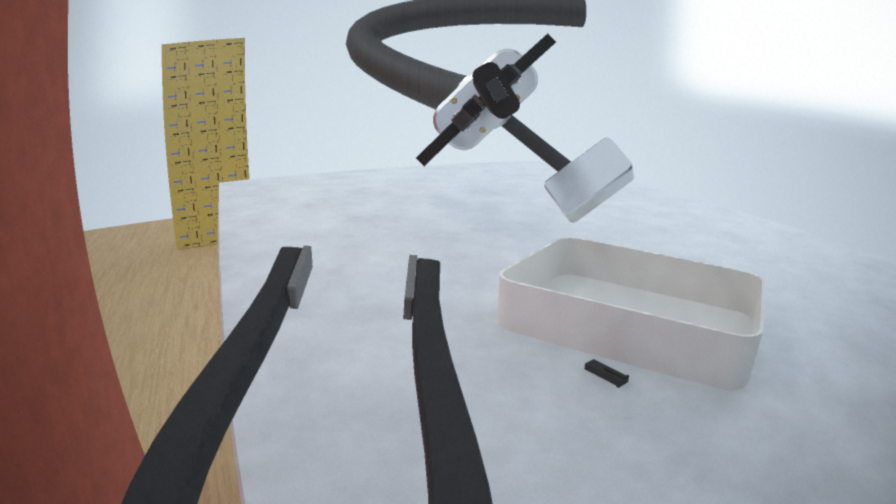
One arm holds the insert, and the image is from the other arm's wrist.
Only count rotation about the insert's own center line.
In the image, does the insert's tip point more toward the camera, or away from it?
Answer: toward

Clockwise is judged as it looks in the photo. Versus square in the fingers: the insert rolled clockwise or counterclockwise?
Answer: clockwise

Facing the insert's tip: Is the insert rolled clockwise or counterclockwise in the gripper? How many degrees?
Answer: clockwise, 13°

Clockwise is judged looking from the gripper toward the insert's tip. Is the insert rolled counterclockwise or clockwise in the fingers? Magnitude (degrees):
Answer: counterclockwise, 13°
